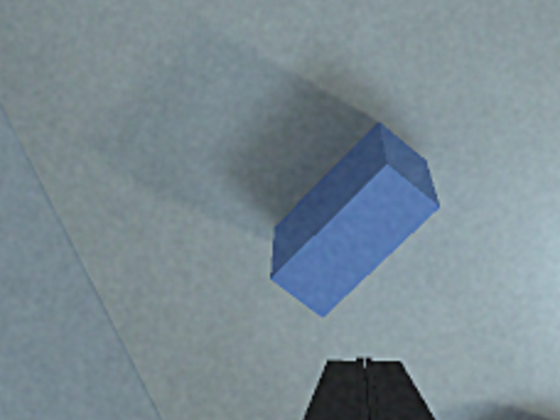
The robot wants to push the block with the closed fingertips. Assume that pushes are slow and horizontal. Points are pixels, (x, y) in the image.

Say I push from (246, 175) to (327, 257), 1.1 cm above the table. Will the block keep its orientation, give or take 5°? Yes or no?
No
